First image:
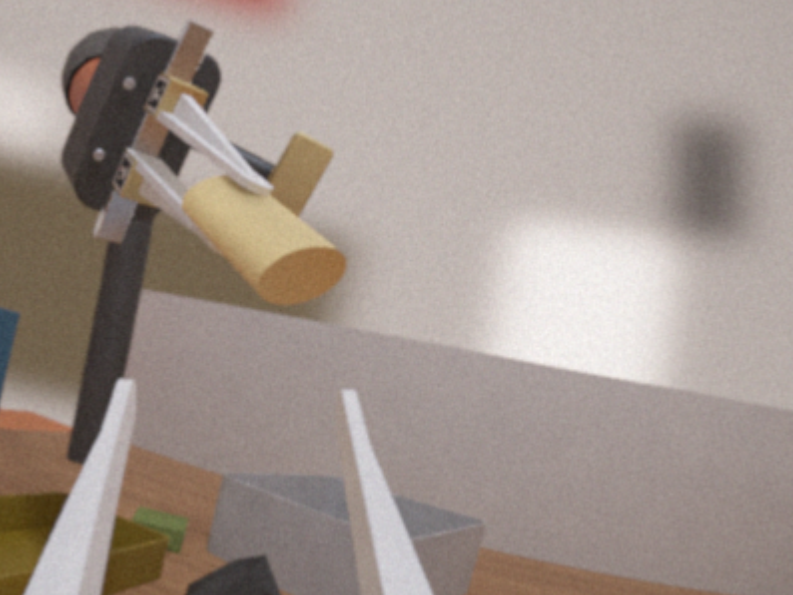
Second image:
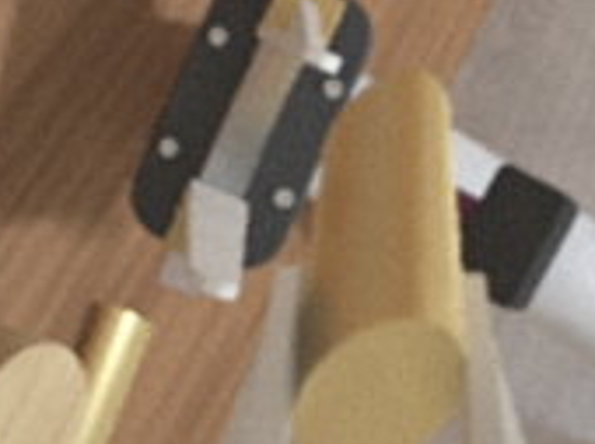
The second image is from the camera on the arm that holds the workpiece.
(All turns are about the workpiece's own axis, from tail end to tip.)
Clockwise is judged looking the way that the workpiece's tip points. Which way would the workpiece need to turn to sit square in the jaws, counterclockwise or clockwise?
Counterclockwise

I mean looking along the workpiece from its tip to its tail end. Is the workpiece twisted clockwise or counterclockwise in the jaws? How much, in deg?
26.3° counterclockwise

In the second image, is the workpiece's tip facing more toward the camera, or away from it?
Away
